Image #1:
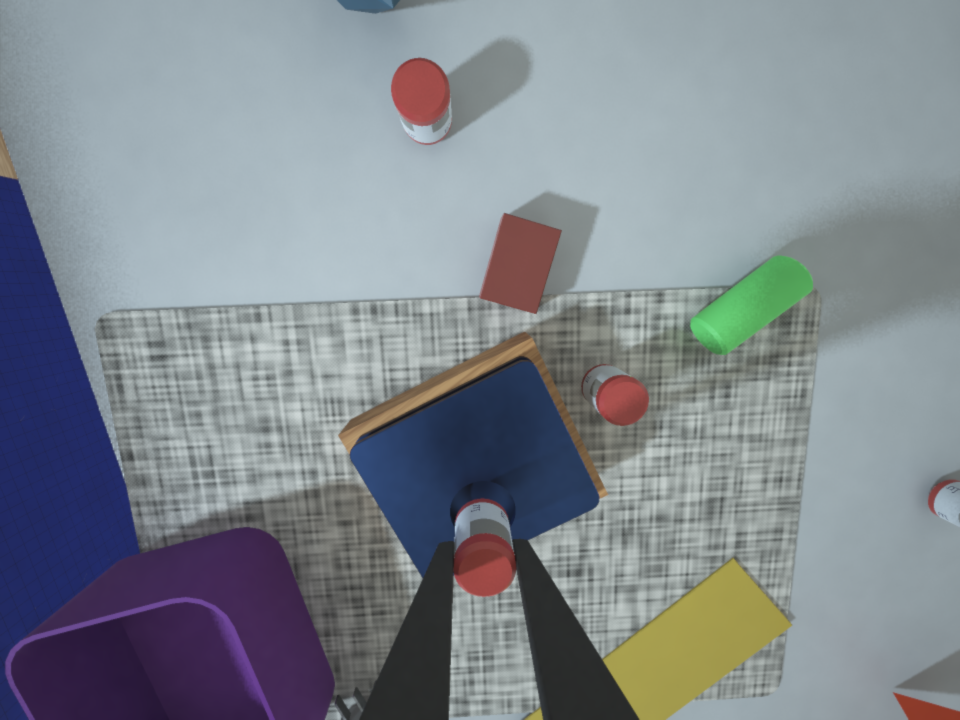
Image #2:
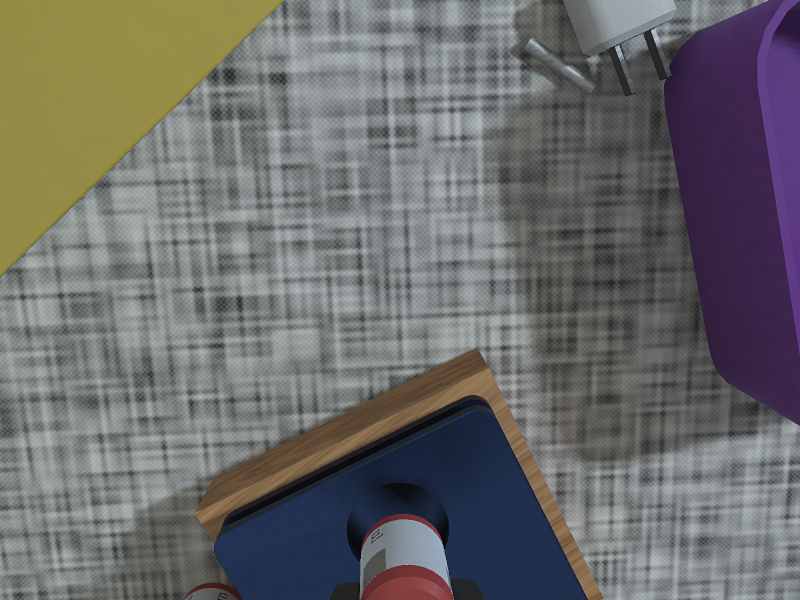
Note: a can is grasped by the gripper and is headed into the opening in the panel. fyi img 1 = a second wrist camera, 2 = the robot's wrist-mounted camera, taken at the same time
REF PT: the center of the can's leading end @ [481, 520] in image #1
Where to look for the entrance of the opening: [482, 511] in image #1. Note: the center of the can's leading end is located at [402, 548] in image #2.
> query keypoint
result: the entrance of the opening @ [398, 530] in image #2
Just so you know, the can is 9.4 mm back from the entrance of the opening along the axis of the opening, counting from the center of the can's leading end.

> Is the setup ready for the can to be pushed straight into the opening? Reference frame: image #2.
Yes. It's lined up and straight, so push it straight in.
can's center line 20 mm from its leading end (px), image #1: [483, 546]
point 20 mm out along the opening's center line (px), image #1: [484, 534]
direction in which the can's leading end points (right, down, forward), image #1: [-0.03, -0.20, 0.98]
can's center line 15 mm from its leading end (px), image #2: [404, 576]
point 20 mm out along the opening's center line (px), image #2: [400, 566]
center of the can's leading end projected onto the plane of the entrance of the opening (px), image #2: [401, 532]
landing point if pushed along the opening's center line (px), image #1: [481, 510]
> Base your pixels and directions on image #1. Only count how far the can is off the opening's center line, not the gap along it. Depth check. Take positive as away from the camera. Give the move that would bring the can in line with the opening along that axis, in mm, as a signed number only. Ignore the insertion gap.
+1
